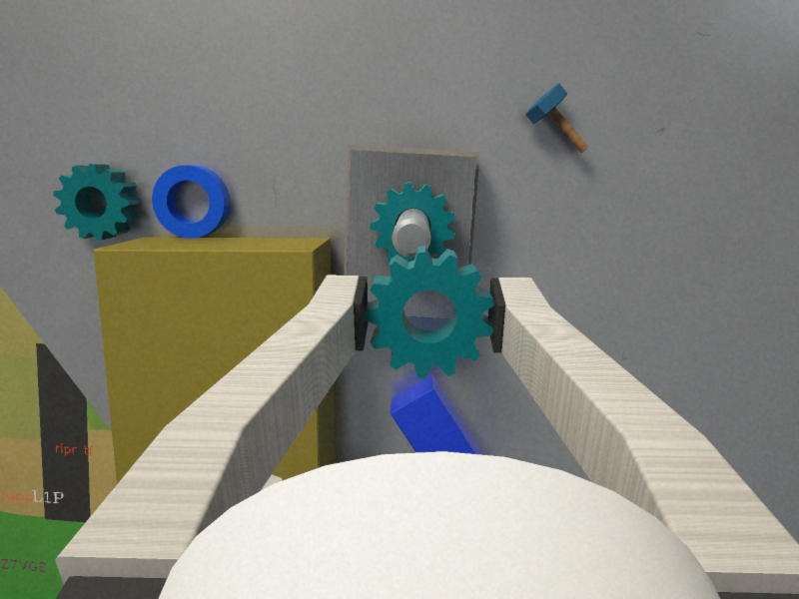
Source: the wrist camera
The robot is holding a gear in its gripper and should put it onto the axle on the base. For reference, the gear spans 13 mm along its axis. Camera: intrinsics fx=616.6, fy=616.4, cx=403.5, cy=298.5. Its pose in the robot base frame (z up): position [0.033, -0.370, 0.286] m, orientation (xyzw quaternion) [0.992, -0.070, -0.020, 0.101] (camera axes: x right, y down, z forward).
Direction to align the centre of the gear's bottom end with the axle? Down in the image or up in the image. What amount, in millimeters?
15.8 mm up
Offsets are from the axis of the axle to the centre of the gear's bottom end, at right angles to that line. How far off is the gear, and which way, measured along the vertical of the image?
15.8 mm toward the bottom
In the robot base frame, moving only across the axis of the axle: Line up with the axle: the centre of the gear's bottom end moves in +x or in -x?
-x
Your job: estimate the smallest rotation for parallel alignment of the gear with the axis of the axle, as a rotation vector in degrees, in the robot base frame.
[0, 0, 0]
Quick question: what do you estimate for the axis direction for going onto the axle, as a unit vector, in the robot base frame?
[0.00, 0.00, -1.00]
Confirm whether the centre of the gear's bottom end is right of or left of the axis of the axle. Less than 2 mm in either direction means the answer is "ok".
right
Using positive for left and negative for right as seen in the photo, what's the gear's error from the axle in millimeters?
-5.3 mm
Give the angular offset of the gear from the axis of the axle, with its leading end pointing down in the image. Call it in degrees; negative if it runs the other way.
0
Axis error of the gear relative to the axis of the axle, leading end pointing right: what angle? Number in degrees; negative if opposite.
0
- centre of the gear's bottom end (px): (428, 306)
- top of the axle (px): (411, 238)
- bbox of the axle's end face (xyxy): [396, 223, 426, 253]
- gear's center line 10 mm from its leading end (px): (429, 314)
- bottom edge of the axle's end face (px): (411, 253)
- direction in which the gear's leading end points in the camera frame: [0.03, -0.20, 0.98]
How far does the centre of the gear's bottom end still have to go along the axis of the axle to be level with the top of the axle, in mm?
Hard to tell when looking along the axis: roughly 25 to 46 mm. A look from the side would help.
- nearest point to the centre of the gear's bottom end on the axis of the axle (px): (409, 250)
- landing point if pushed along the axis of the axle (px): (427, 286)
